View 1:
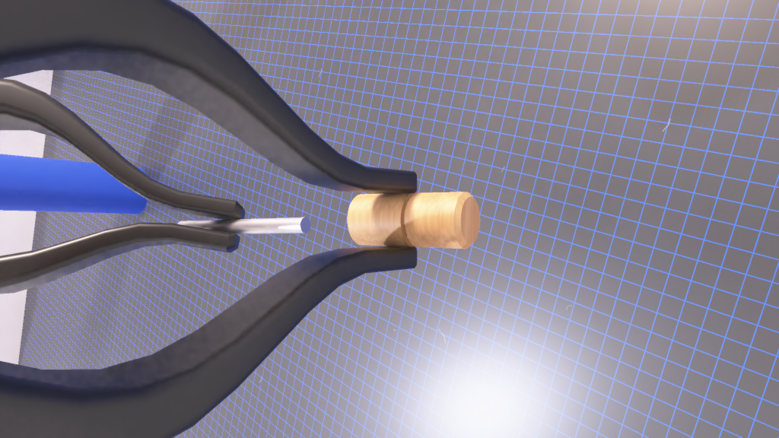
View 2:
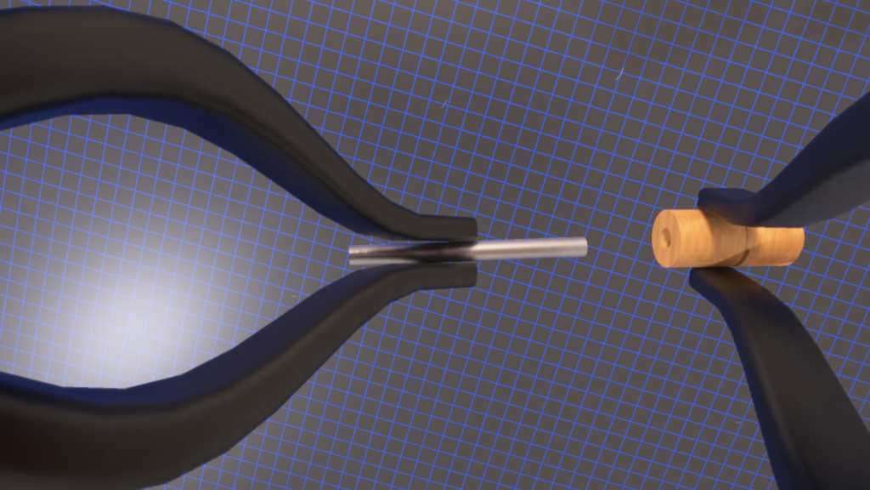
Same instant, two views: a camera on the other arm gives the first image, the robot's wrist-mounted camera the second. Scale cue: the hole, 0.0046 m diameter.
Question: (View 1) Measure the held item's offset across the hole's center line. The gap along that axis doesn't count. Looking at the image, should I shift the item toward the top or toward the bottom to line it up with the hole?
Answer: Shift it toward the top of the image.
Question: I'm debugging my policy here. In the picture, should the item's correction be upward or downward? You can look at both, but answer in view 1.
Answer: Upward
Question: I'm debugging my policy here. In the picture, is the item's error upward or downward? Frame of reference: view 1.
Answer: Downward
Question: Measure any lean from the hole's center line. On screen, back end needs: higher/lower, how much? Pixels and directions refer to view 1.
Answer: Higher, 2°
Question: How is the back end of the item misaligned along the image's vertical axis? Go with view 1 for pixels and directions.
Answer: Tilted down
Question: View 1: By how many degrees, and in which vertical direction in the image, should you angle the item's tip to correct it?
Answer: 2° down
